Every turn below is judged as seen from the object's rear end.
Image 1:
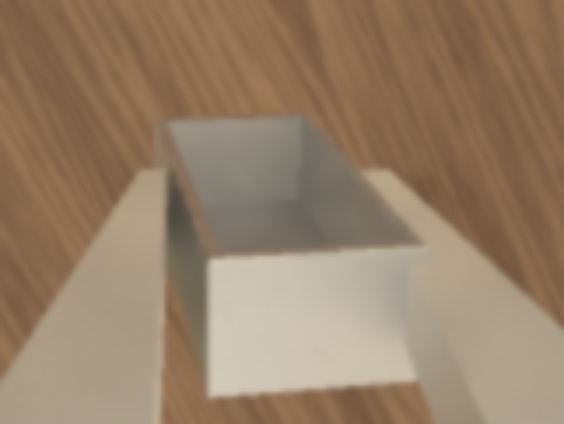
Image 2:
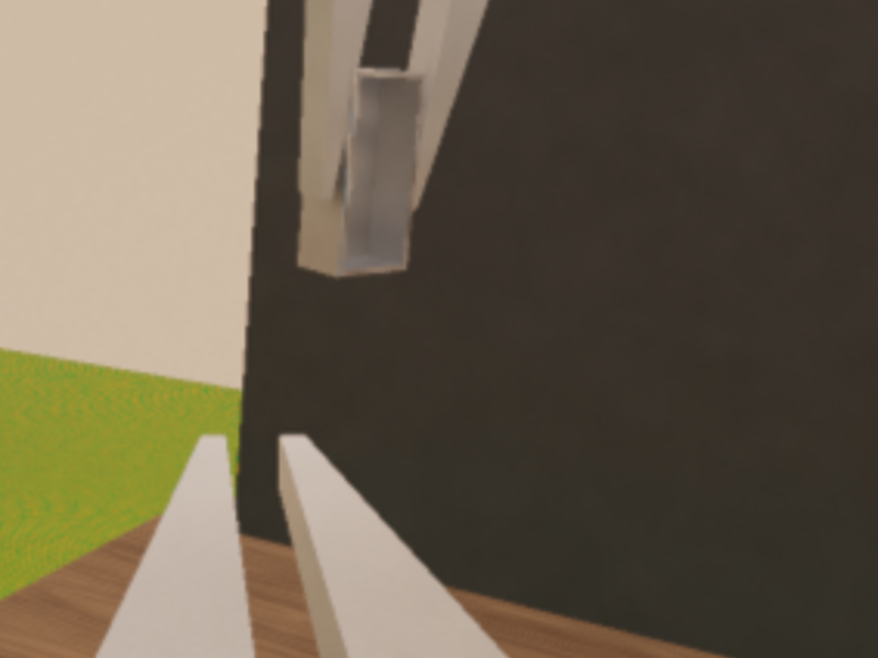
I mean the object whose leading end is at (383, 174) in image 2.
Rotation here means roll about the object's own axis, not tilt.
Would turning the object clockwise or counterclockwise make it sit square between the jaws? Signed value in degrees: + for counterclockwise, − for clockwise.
8
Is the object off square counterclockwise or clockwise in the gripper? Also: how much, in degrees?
Clockwise, 8°
